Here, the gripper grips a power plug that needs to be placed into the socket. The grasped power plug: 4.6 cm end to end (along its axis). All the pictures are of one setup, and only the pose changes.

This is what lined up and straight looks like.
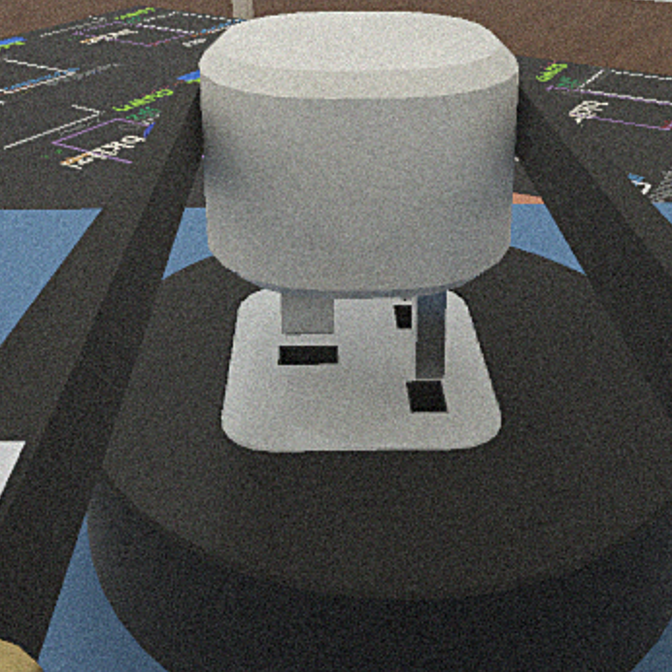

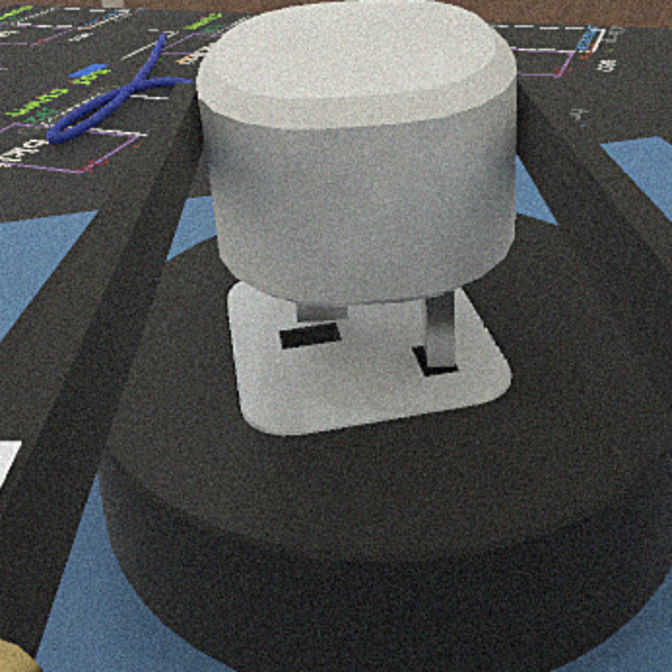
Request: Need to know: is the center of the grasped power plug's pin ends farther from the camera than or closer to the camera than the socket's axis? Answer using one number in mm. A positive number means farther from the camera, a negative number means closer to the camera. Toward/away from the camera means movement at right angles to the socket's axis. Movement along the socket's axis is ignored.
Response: 2.0

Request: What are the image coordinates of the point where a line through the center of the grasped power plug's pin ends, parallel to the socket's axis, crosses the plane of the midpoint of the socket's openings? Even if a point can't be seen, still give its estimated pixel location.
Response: (370, 320)

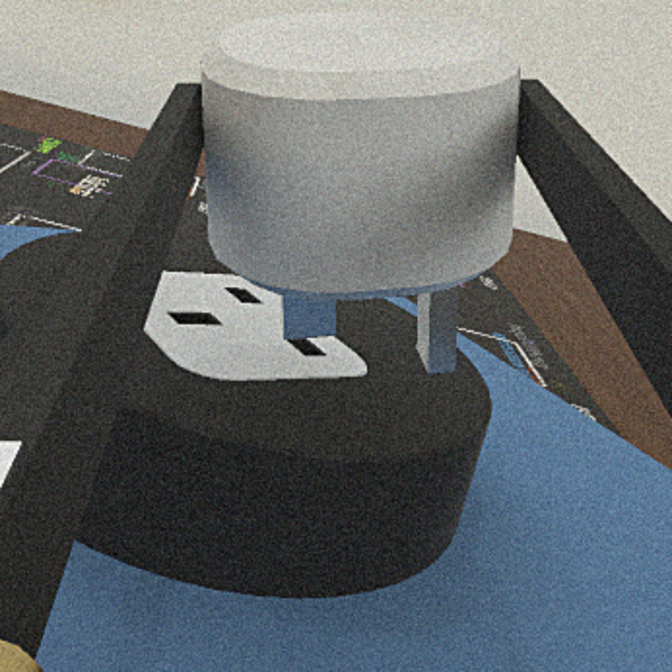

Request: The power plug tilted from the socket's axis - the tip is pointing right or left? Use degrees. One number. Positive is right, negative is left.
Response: 15

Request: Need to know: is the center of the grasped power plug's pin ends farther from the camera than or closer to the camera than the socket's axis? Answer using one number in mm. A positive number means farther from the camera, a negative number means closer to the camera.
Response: -24.2

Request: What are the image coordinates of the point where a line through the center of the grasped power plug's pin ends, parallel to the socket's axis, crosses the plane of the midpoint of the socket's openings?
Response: (333, 407)

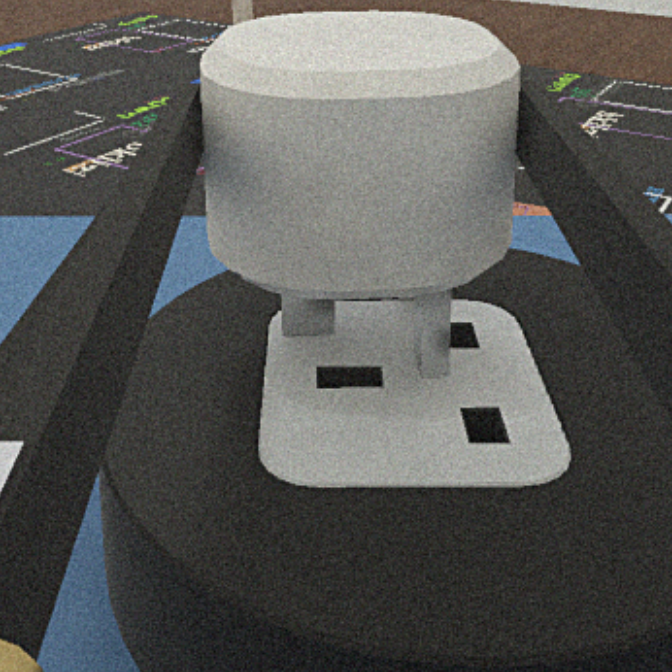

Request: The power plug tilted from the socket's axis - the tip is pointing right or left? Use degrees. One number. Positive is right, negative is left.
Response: 0

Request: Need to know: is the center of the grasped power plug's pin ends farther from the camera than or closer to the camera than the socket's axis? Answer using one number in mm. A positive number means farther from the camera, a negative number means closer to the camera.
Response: 12.0

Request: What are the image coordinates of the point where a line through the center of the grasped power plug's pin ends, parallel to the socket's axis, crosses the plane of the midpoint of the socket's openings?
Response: (356, 330)

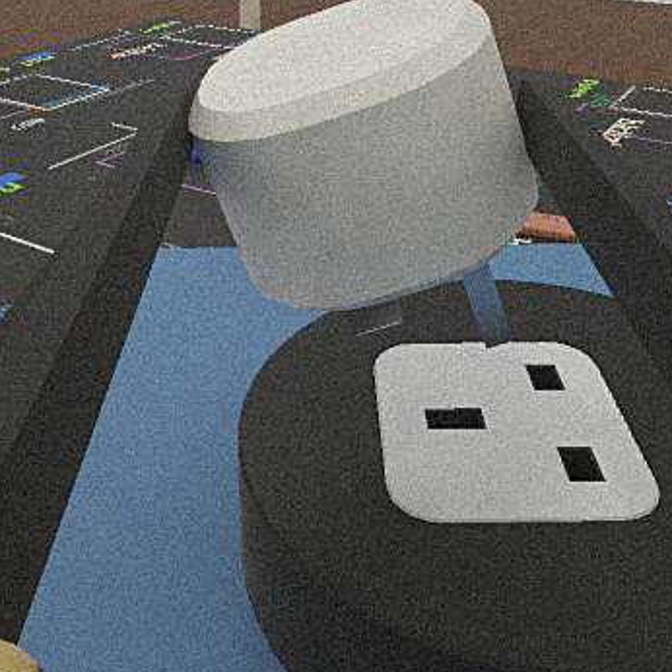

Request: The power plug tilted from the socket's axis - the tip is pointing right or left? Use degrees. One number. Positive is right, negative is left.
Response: 17

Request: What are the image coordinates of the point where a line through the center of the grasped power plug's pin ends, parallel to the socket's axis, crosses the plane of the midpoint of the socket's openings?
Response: (421, 412)

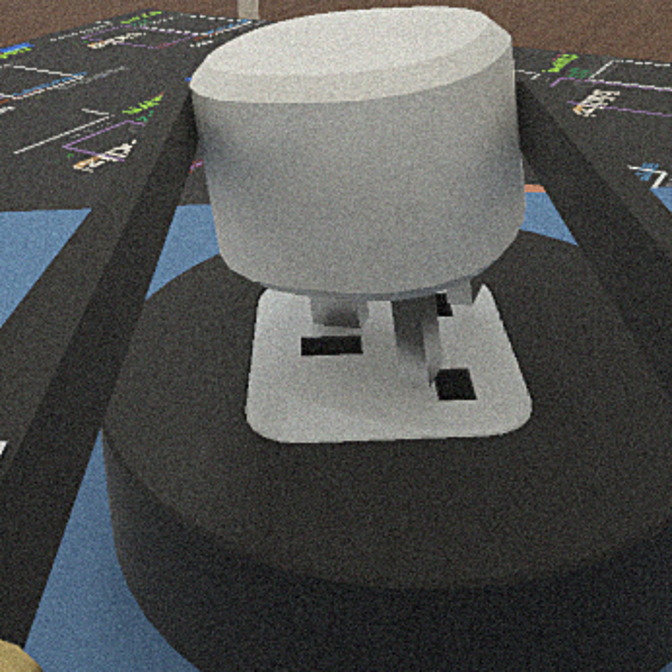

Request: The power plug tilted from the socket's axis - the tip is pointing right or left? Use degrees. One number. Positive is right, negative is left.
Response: 6

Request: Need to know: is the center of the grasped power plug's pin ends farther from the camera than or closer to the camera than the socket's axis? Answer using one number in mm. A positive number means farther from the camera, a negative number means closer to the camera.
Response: 1.8

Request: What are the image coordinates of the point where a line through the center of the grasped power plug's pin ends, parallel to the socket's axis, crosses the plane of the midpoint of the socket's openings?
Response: (386, 337)

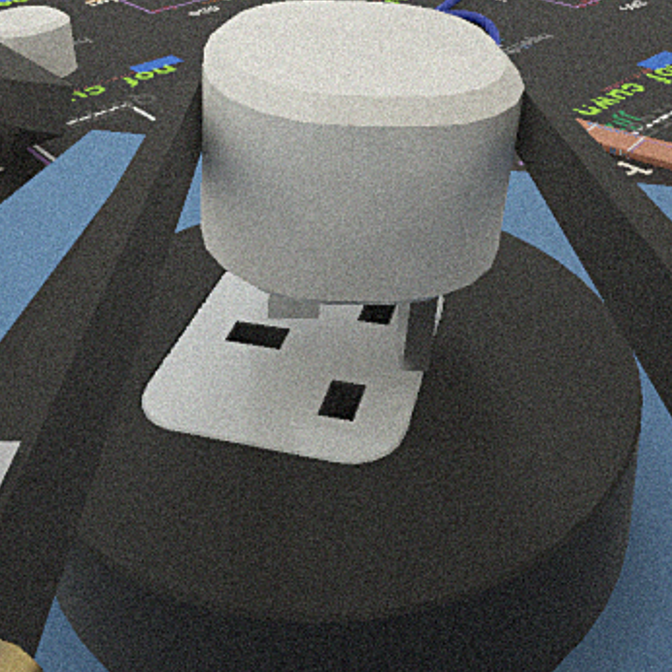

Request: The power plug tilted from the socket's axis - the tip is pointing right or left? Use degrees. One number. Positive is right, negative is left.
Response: -6

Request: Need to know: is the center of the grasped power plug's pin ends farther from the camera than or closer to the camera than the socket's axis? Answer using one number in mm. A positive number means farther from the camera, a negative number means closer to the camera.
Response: 3.4

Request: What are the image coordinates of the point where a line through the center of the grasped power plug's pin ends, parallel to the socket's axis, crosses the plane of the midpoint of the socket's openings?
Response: (339, 326)

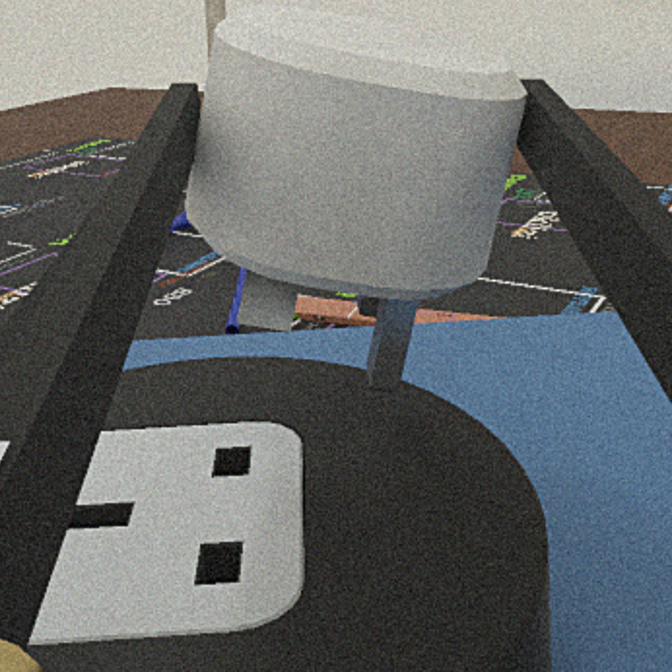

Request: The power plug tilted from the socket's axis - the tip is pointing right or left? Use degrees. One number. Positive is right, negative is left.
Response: -13

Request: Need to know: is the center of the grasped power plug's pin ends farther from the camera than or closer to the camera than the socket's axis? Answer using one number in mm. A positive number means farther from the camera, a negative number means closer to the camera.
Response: 17.7

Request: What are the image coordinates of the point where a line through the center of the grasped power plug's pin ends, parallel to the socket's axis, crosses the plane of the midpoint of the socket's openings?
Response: (317, 424)
